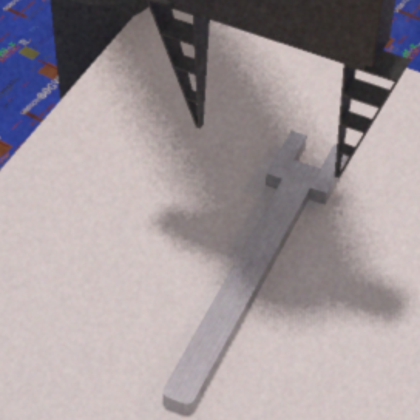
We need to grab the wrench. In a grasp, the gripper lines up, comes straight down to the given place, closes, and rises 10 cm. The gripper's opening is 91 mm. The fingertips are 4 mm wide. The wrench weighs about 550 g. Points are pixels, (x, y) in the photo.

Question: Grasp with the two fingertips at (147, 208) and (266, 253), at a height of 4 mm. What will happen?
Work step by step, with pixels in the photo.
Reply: Way in: a finger hits the wrench at (268, 243).
Answer: A finger hits the wrench on the way in.
